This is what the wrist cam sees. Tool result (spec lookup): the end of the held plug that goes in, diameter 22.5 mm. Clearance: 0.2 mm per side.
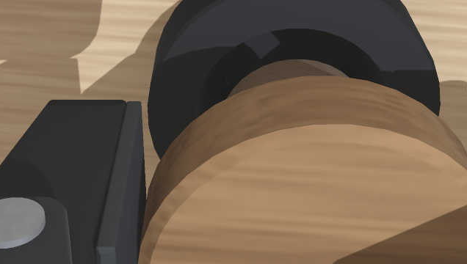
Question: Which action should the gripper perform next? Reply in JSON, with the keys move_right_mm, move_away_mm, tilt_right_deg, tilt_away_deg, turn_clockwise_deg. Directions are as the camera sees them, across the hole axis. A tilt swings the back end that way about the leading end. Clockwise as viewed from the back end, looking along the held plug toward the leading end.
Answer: {"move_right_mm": 0.1, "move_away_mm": -0.1, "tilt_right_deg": -1, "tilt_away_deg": 0, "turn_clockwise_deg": 0}
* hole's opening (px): (293, 117)
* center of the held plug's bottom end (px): (294, 126)
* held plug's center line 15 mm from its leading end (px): (307, 205)
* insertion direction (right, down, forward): [0.01, -0.48, 0.88]
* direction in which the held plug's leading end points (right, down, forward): [0.00, -0.47, 0.88]
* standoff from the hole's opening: 1.7 mm
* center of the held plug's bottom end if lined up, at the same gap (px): (294, 125)
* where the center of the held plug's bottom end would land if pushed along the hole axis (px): (293, 118)
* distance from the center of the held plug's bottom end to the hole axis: 0.1 mm
